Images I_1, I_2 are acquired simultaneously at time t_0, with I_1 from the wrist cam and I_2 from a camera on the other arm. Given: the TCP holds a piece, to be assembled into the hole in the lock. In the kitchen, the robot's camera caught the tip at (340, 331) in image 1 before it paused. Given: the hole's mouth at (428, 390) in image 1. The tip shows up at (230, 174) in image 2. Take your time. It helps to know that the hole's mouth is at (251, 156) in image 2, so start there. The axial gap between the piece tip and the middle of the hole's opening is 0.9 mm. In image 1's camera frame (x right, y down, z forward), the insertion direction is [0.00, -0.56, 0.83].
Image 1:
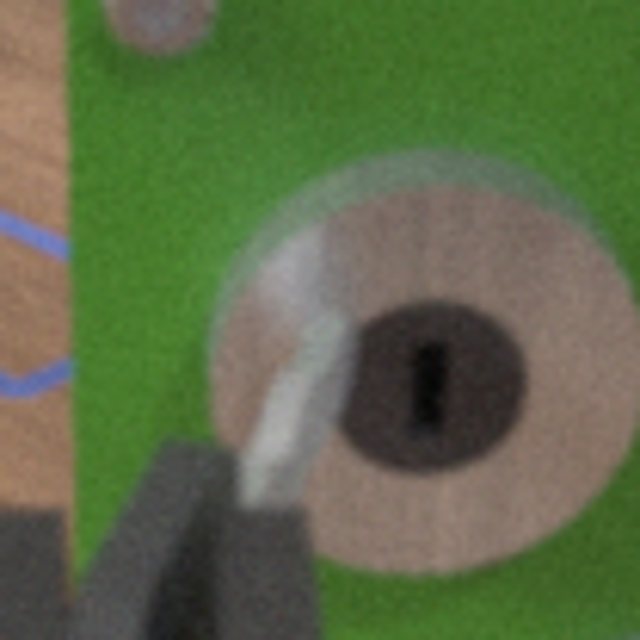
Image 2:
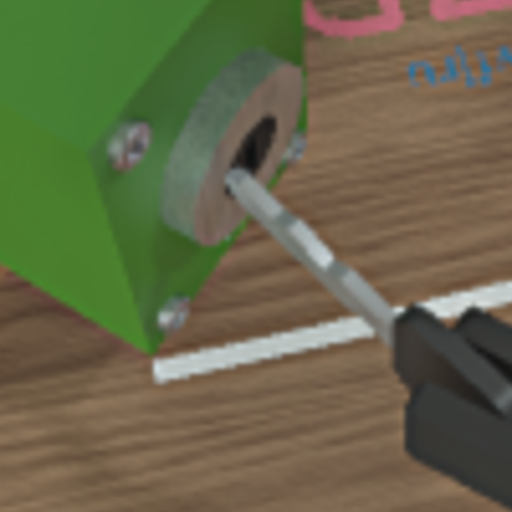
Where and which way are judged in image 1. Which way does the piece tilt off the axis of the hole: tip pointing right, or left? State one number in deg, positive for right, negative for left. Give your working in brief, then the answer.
Tip at (340, 331)
30 mm back along its center line: (213, 585)
If it were straight, that would be at (385, 622)
The difference has a component of 161.7 px left
At about 20.74 px/mm, that's 161.7 / 20.74 = 7.8 mm
Its tail end leans asin(7.8 / 30) = 15° that way, so its tip points right
Final answer: 15
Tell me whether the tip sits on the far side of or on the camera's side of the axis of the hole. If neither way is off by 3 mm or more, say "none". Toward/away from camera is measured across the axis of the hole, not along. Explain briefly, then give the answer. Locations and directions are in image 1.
Image 1: tip at (340, 331), hole at (428, 390)
Image 2: tip at (230, 174), hole at (251, 156)
Let g be the gap along the axis, d the offset away from image 1's camera, and s the offset to the right in image 1
s ≈ -4.5 mm
In image 1 it looks -4.5 mm out along the axis: 0.49 g + 0.87 d + 0.03 s = -4.5
In image 2 it looks -1.1 mm out along the axis: 0.95 g + 0.31 d + 0.07 s = -1.1
Solving: g = 1.0 mm, d = -5.6 mm
Final answer: camera's side
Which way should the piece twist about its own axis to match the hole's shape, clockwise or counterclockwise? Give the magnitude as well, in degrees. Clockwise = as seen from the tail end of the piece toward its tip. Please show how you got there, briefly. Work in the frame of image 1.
Across its tip, its midline runs from (324, 329) to (357, 333)
Matched to the hole, that would run from (324, 329) to (357, 333)
So it's rolled about 0°
Final answer: 0°
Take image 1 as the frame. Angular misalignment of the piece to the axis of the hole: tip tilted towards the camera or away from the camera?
away
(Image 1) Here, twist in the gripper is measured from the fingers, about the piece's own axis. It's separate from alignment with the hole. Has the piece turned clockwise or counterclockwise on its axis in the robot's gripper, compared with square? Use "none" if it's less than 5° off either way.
none
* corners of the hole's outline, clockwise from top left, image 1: (413, 342), (451, 342), (443, 436), (406, 436)
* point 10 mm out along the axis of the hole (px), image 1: (446, 476)
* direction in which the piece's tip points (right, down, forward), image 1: [0.28, -0.50, 0.82]
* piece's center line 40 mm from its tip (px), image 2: (457, 388)
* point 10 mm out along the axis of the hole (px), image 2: (316, 191)
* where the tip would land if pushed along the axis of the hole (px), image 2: (224, 171)
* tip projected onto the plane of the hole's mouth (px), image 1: (339, 324)
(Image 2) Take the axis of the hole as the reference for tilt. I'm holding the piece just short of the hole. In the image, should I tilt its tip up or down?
Down
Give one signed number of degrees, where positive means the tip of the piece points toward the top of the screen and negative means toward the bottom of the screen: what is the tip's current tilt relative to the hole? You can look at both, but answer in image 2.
14
